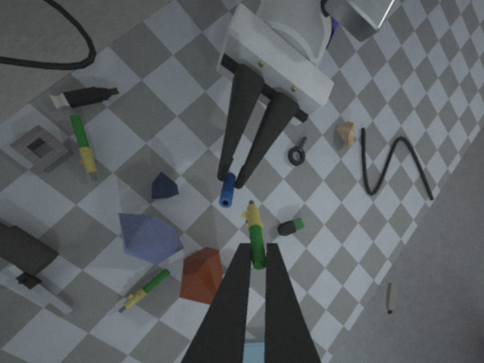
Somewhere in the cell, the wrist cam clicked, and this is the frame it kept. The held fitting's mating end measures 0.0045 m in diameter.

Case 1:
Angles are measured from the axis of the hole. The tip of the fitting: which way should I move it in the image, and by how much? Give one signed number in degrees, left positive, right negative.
-6.1°
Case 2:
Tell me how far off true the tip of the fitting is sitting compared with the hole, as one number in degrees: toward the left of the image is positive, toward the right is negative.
6.1°
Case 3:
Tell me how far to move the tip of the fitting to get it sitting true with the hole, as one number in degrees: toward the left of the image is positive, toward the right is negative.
-6.1°
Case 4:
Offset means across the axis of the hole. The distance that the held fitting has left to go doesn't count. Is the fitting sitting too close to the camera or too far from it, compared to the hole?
Too close
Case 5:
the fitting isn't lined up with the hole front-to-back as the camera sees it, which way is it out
forward, toward the camera
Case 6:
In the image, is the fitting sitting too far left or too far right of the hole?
Right
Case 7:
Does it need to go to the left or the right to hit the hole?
left
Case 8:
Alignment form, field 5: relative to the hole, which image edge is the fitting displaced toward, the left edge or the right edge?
Right edge
